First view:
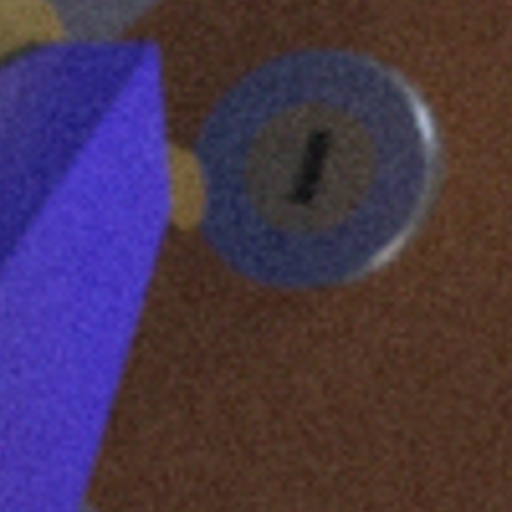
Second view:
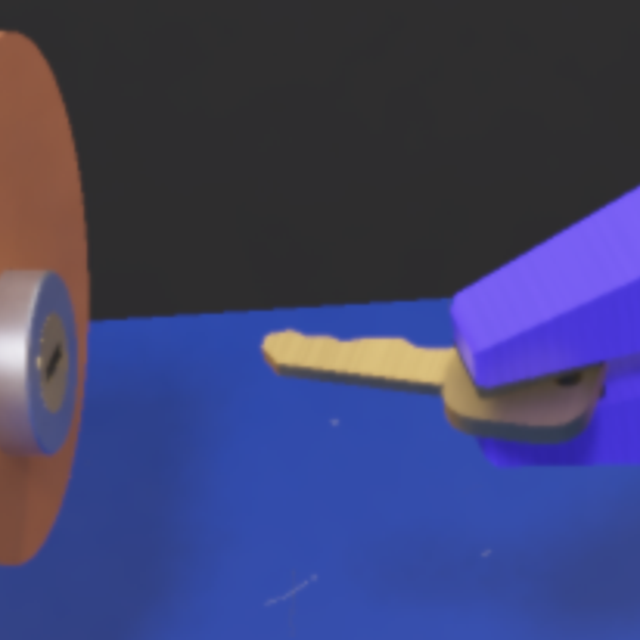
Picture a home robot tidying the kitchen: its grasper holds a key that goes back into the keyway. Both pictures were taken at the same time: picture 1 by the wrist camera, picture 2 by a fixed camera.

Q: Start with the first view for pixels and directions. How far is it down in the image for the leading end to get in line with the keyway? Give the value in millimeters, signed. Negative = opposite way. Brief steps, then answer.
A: Leading end at (189, 206), keyway at (311, 167)
Gap along the axis ≈ 28.7 mm
Pushed straight in, it lands at (300, 206)
Its miss has a component of 39.8 px down in the image
Scale that way ≈ 9.76 px/mm
Offset = 39.8 / 9.76 = 4.1 mm
Final answer: -4.1
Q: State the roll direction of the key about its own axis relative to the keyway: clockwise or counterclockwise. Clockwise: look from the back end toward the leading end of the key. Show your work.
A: Across its leading end, its midline runs from (187, 219) to (191, 192)
Matched to the keyway, that would run from (184, 219) to (194, 192)
So it's rolled about 12° counterclockwise
Final answer: counterclockwise
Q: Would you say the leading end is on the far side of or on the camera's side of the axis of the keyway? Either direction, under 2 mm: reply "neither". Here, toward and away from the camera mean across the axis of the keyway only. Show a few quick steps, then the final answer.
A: The first view: leading end at (189, 206), keyway at (311, 167)
The second view: leading end at (265, 347), keyway at (53, 362)
Let g be the gap along the axis, d the offset away from the first view's camera, and s the offset downward in the first view
s ≈ 4.1 mm
In the first view it looks 9.1 mm out along the axis: 0.31 g + 0.95 d - 0.04 s = 9.1
In the second view it looks 28.5 mm out along the axis: 0.96 g + 0.18 d + 0.21 s = 28.5
Solving: g = 28.7 mm, d = 0.4 mm
Final answer: neither
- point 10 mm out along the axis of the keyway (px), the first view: (278, 164)
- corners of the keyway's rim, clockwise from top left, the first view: (310, 128), (334, 133), (311, 207), (287, 203)
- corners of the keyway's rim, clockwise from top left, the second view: (59, 339), (61, 356), (47, 386), (45, 369)
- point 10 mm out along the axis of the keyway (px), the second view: (125, 363)
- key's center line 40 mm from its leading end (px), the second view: (552, 384)
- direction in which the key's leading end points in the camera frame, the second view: [-0.96, -0.13, 0.23]
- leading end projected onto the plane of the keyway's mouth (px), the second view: (60, 346)
